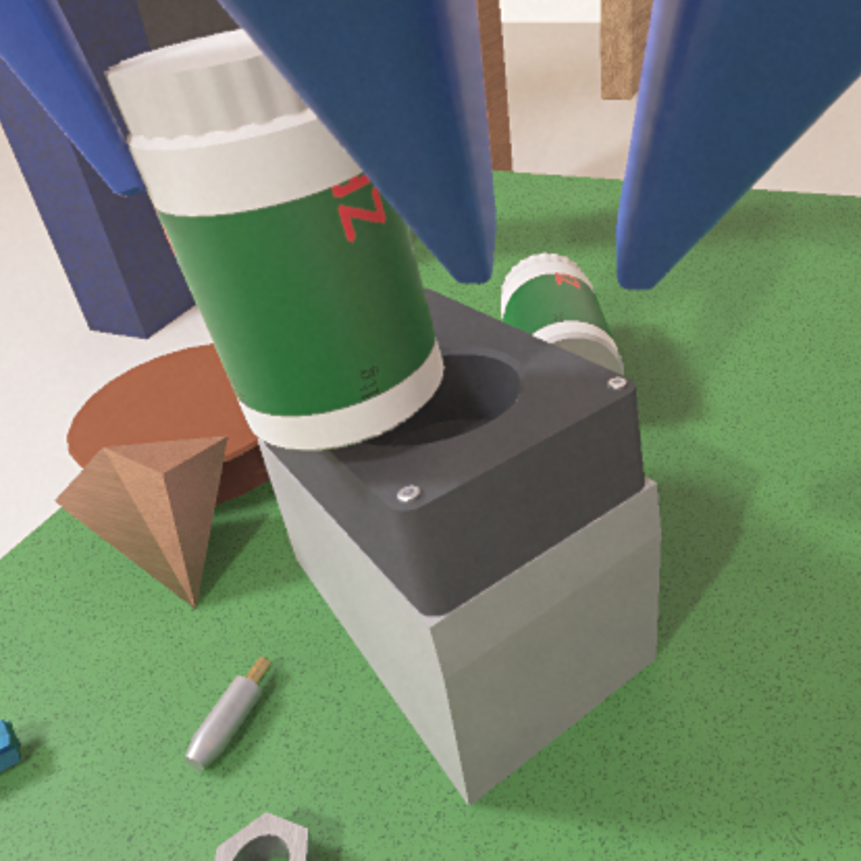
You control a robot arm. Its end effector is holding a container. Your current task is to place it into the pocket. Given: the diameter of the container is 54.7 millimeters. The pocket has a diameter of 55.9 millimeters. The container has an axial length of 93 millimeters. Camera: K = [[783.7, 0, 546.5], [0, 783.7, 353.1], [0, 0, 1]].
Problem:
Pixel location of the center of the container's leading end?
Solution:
(349,392)

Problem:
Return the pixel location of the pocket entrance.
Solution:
(430,391)

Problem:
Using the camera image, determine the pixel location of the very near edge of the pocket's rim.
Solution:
(446,435)

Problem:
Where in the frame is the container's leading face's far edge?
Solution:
(341,350)

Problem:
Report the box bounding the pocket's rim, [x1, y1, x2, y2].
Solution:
[339, 349, 520, 442]

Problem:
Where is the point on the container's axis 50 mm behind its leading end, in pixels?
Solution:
(292,226)

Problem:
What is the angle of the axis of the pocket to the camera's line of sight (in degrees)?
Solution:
62°

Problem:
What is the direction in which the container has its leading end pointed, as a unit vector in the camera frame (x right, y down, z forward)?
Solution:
[0.15, 0.84, 0.52]

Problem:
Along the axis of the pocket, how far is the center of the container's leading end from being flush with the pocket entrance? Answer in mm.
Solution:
13 mm

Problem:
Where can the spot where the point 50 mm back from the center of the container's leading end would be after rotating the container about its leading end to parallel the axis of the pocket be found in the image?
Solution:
(299,220)

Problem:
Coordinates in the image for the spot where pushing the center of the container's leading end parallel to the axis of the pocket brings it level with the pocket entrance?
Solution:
(359,430)

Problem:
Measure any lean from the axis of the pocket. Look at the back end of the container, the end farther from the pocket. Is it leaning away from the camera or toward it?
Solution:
Toward it

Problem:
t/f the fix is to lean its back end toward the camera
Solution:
false

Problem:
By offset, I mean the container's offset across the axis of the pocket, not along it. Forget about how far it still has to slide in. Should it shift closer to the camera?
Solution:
No

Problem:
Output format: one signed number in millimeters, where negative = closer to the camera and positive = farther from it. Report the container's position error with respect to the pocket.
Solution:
-12

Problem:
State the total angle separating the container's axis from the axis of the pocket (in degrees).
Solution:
5°
